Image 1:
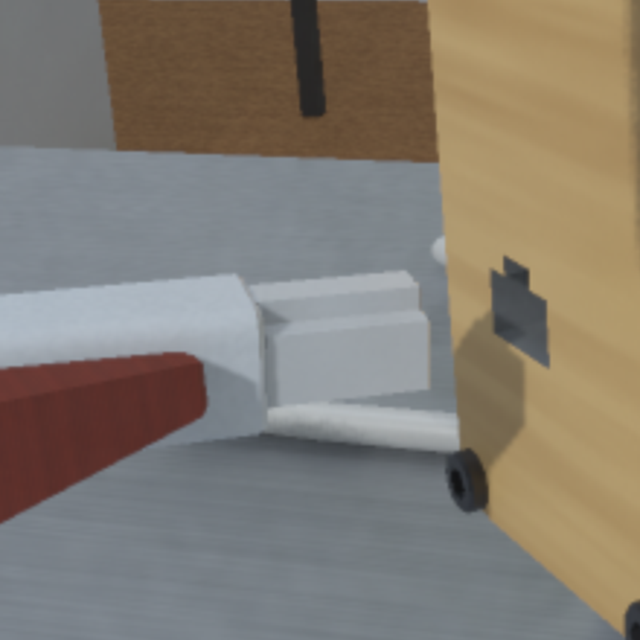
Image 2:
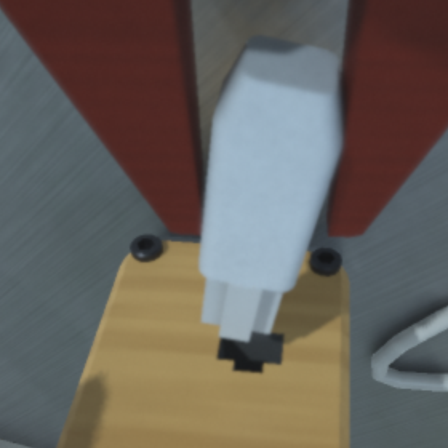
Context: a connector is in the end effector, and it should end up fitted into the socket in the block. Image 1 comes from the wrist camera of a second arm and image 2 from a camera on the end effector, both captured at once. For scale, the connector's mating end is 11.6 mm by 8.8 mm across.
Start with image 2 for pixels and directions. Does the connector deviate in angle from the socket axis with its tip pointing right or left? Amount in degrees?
8.5° left
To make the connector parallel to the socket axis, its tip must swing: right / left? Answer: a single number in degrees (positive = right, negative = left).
8.5
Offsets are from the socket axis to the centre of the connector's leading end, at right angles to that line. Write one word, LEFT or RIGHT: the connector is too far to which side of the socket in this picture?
LEFT
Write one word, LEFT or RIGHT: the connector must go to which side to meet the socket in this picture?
RIGHT
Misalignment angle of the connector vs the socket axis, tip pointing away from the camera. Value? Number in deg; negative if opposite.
5.1
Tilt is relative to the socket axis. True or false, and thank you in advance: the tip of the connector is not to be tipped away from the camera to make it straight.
True
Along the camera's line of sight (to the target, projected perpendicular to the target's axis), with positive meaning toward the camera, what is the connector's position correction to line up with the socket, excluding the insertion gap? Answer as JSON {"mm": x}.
{"mm": -1.3}
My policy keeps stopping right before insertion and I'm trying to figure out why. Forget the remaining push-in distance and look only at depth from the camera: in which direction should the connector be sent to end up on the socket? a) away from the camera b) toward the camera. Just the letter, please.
a
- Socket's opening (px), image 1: [519, 317]
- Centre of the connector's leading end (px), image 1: [415, 334]
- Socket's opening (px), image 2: [251, 346]
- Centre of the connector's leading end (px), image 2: [237, 312]
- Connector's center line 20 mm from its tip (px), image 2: [254, 234]
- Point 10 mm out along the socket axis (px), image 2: [250, 313]
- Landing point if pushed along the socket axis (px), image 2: [239, 352]
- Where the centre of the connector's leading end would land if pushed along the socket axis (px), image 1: [527, 307]
